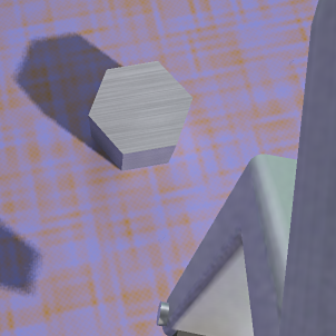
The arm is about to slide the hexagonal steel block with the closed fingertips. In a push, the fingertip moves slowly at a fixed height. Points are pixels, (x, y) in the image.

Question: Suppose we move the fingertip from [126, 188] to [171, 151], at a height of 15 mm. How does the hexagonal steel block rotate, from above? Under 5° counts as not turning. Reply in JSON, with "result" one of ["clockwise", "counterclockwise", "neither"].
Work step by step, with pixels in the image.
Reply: In the image, it goes mostly right.
The center of mass is at [138, 118]. Projected to the push's height, it's at [139, 114].
The push's line passes below the center of mass.
Pushing right, below the center of mass, turns it counterclockwise.
Answer: {"result": "counterclockwise"}
